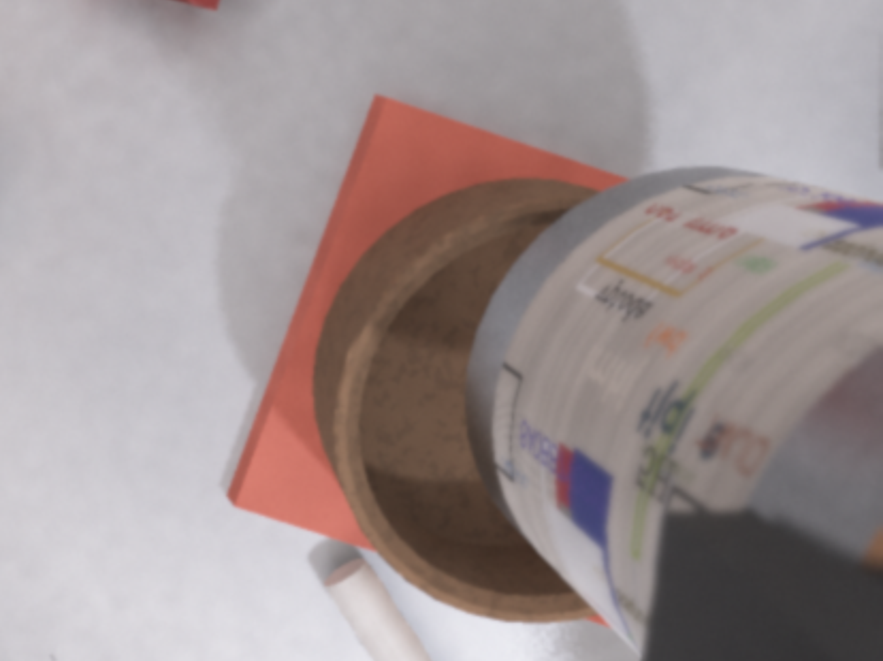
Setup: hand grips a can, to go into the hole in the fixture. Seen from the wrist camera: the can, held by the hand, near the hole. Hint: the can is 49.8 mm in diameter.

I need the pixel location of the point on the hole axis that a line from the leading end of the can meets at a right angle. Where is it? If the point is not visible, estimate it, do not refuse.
(587, 450)
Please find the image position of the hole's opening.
(554, 420)
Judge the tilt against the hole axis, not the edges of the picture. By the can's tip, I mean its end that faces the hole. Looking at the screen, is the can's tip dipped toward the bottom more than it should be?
No
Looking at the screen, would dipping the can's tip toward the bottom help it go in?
Yes
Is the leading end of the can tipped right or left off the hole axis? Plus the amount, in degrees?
Left, 5°
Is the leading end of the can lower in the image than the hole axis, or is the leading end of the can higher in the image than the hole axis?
Higher
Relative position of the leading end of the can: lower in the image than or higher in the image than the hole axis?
Higher
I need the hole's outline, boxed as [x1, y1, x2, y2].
[361, 225, 752, 600]
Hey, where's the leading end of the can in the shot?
(664, 376)
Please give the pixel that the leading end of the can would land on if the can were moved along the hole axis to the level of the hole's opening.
(625, 352)
